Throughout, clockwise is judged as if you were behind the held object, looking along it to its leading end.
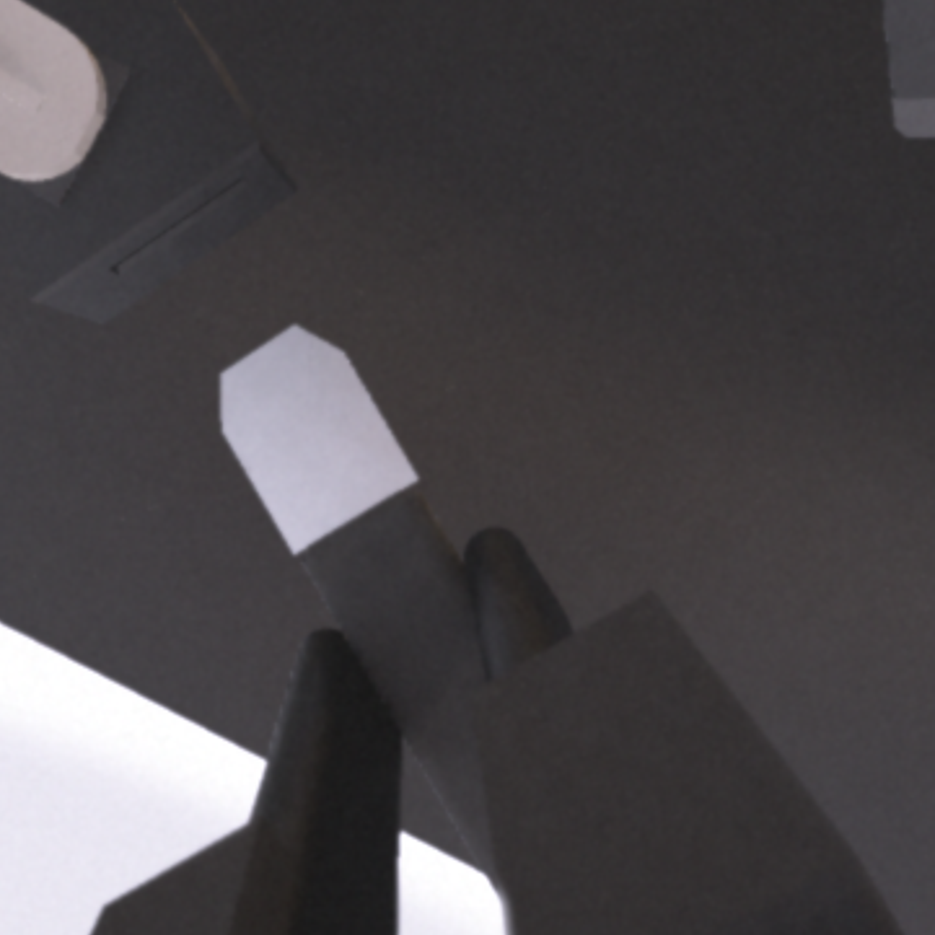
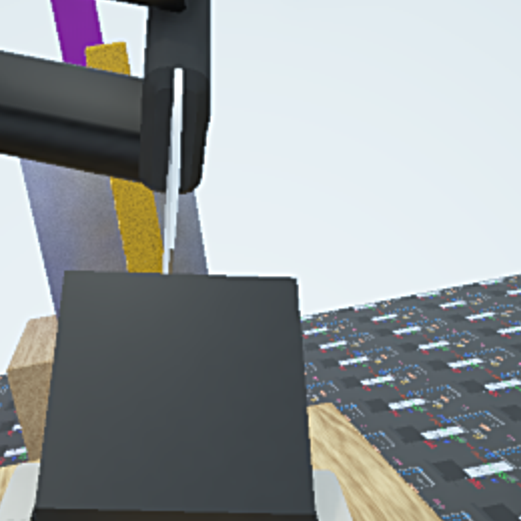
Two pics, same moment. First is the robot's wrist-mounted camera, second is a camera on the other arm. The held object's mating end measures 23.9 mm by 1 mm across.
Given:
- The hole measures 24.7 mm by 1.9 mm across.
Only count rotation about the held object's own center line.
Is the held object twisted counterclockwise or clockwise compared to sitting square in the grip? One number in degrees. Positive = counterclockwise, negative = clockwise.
+3
